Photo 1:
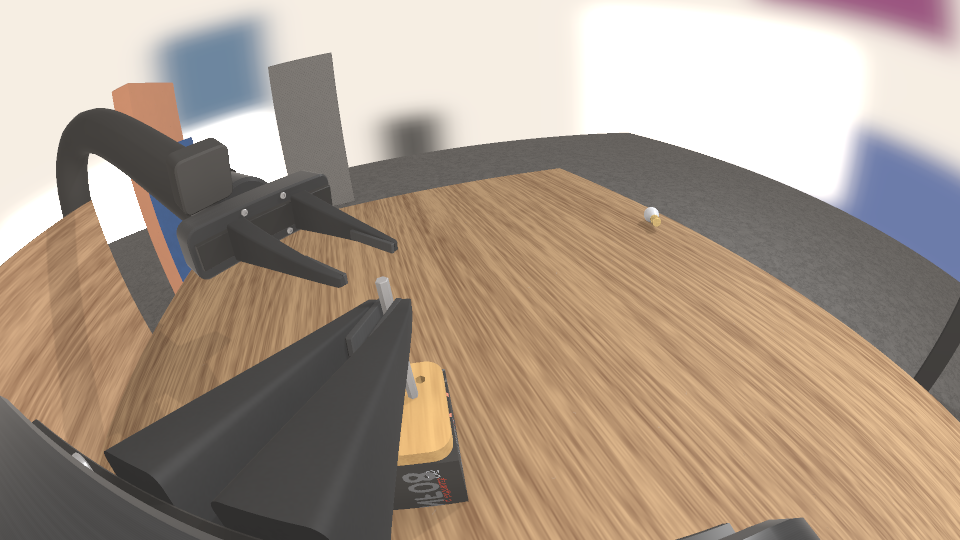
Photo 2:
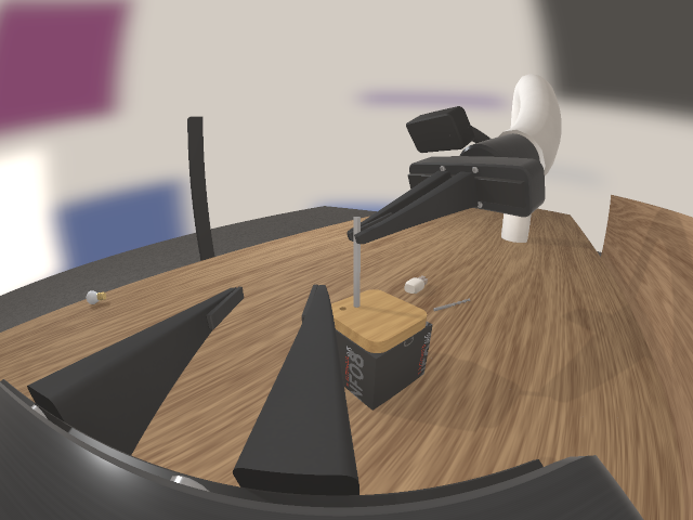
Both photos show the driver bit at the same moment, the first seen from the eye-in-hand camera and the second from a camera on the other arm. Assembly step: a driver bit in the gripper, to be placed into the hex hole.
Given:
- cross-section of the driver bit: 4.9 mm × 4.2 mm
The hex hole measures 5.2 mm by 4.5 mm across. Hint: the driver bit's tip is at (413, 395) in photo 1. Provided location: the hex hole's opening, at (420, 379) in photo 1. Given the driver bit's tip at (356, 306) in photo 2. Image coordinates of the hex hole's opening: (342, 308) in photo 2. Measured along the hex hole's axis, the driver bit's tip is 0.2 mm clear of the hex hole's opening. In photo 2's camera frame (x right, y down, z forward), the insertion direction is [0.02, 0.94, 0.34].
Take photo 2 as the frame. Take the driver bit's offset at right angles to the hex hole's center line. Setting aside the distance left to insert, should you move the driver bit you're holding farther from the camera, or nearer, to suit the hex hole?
Nearer
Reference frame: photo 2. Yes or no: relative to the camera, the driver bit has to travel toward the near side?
Yes
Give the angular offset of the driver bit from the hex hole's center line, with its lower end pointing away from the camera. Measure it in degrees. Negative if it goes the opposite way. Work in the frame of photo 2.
0.0
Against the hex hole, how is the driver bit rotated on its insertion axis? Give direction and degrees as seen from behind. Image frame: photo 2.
Clockwise 9.5°
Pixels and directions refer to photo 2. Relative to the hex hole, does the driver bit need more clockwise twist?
No.
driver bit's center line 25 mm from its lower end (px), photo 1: (401, 356)
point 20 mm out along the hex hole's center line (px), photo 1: (412, 348)
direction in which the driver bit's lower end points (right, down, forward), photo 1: [0.07, 0.86, 0.51]
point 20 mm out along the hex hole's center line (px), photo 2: (342, 281)
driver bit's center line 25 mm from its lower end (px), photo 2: (356, 272)
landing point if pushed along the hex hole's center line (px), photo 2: (356, 306)
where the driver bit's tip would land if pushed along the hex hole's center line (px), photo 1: (413, 395)
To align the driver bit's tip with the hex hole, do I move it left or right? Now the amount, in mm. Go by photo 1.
right, 5 mm
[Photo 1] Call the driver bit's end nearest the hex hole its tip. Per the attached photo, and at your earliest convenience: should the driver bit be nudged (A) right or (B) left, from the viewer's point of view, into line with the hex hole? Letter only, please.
A
